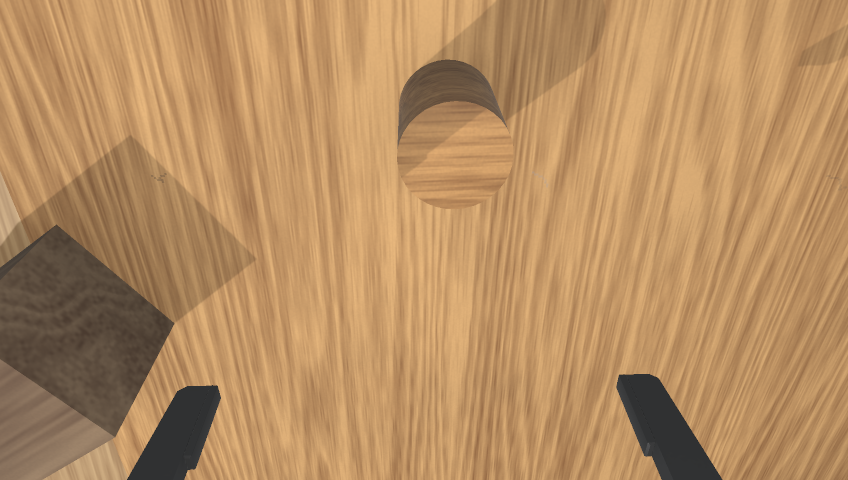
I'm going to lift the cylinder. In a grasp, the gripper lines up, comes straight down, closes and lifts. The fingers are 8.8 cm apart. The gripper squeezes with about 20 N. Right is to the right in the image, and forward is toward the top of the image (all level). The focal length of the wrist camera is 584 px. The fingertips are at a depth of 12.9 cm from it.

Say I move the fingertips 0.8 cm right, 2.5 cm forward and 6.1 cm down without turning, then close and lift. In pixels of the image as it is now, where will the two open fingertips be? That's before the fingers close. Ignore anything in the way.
(288, 170) and (593, 163)

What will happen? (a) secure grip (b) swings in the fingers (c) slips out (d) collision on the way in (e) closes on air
c
